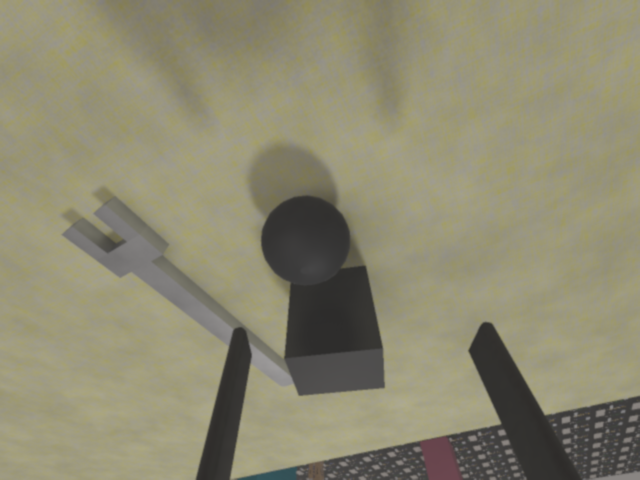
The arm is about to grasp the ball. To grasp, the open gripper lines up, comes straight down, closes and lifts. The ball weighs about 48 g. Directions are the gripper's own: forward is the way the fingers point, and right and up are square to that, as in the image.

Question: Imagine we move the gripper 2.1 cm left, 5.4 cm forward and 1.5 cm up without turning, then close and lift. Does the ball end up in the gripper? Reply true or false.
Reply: false
